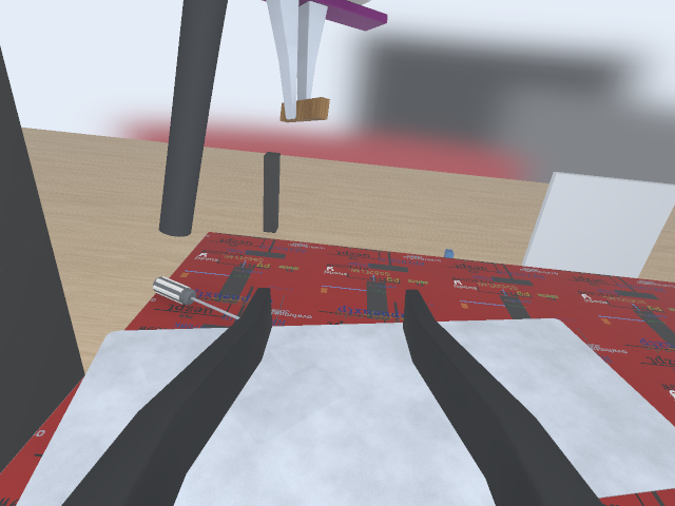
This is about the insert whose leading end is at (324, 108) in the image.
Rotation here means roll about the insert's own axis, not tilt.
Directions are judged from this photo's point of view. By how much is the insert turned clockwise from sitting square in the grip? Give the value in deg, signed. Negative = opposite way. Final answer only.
7
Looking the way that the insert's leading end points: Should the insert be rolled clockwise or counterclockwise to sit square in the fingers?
Clockwise
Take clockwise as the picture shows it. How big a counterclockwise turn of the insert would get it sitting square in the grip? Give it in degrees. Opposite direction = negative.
7
